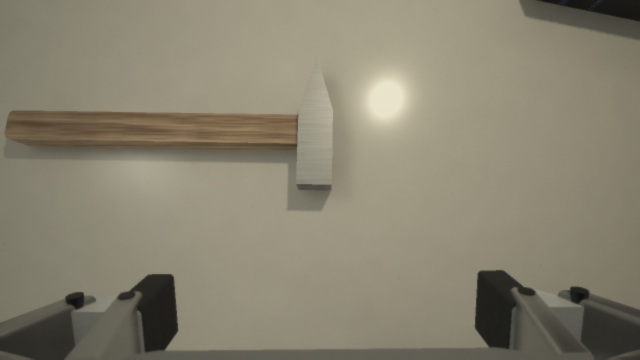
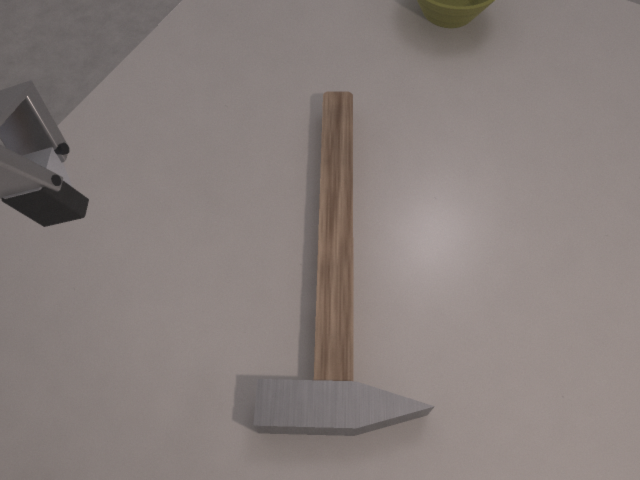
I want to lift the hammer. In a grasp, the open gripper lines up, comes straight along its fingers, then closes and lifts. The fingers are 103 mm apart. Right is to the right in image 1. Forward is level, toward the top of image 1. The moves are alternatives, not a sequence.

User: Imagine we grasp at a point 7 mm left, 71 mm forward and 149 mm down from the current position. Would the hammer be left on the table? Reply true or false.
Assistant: false

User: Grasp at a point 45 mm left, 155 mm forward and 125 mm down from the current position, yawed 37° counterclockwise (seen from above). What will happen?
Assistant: The fingers miss it, and close on air.

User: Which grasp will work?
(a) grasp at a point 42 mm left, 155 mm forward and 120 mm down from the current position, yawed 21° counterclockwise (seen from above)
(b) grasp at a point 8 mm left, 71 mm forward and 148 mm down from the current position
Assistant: (b)
